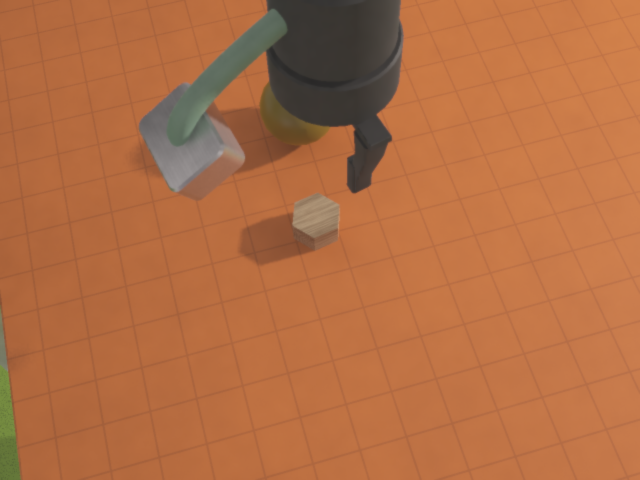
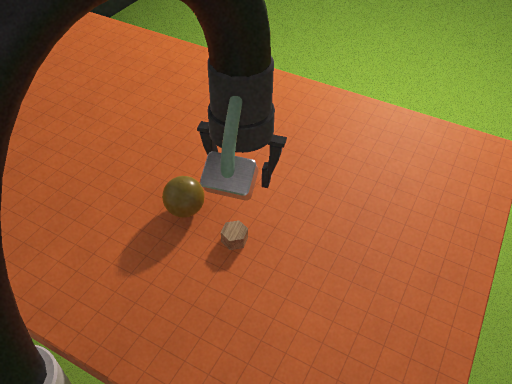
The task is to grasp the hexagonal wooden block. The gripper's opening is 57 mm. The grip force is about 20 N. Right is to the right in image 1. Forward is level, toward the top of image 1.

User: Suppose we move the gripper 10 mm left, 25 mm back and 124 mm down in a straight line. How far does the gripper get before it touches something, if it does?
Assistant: About 100 mm
